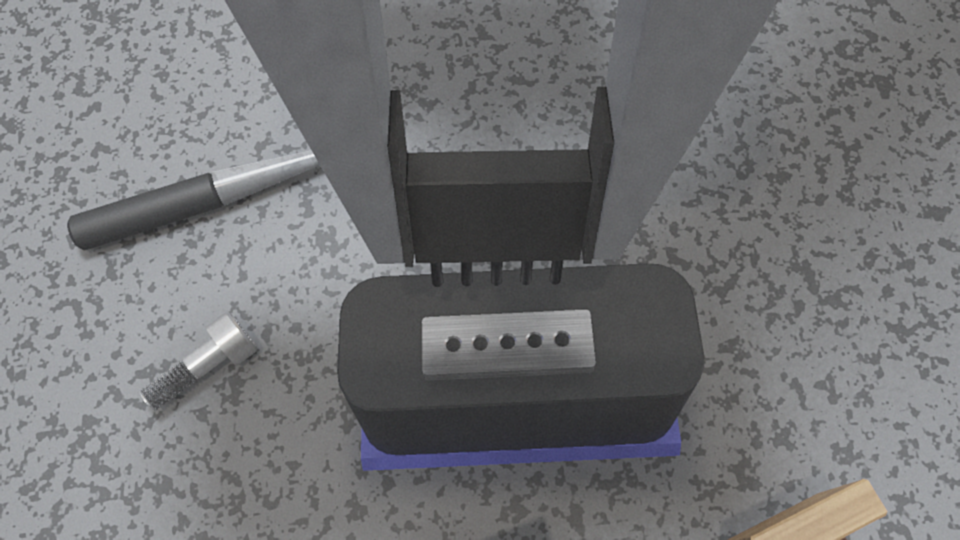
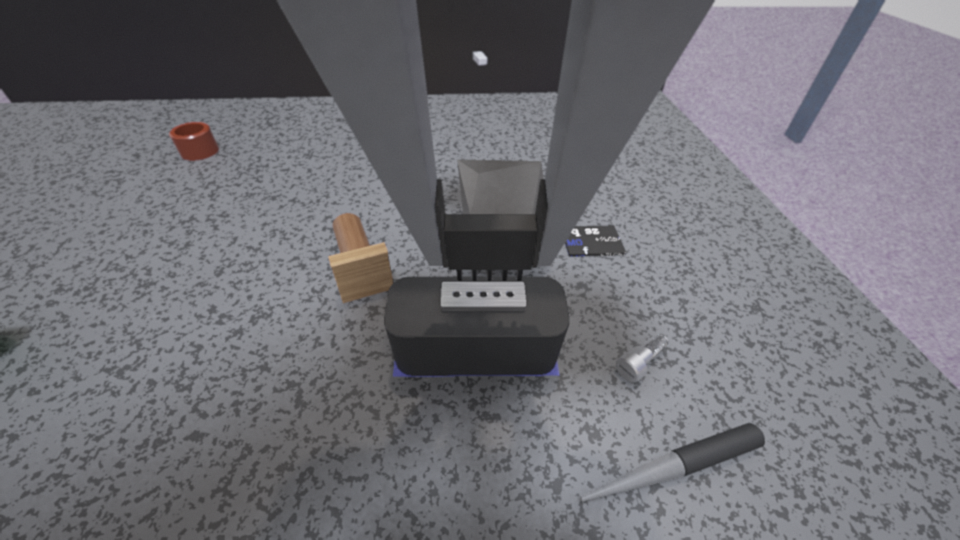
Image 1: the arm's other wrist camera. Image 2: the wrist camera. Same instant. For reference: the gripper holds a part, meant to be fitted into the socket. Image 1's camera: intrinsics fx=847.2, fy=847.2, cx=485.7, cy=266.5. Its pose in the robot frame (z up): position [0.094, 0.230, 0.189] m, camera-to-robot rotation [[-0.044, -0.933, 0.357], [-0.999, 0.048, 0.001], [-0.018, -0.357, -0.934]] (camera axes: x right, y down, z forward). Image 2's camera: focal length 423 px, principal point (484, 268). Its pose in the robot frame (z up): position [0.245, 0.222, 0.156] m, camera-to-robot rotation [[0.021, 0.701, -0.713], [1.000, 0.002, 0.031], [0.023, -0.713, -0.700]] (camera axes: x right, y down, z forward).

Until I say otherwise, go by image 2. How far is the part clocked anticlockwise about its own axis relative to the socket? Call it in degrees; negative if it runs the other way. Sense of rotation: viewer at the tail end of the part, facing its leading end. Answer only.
-1.0
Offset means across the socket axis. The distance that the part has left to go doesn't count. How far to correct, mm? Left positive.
1.9 mm
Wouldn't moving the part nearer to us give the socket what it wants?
No
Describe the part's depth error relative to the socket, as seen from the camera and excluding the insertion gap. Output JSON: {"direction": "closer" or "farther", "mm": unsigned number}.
{"direction": "closer", "mm": 4.9}
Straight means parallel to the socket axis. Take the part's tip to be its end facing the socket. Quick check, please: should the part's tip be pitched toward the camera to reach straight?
Yes
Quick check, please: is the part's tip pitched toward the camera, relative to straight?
No
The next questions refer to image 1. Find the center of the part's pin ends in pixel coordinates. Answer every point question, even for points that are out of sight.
(496, 281)
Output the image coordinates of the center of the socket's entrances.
(507, 341)
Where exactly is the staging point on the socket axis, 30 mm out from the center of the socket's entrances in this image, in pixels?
(507, 268)
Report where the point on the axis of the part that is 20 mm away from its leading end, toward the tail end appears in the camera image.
(497, 211)
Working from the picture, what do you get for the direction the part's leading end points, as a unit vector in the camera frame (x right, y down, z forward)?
[0.00, 0.55, 0.84]
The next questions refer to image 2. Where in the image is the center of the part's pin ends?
(489, 279)
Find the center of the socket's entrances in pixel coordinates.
(483, 293)
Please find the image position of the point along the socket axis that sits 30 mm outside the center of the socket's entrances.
(485, 239)
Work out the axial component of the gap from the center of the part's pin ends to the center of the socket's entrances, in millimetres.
15.6 mm
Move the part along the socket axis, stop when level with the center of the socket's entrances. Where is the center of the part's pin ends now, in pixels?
(488, 304)
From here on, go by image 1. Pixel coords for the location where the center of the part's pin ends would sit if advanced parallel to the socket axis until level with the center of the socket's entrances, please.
(497, 317)
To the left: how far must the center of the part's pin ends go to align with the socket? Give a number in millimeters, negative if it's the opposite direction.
-1.8
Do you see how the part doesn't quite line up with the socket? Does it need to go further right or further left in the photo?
It needs to go further right.
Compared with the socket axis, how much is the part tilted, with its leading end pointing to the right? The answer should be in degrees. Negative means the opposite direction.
-1.3
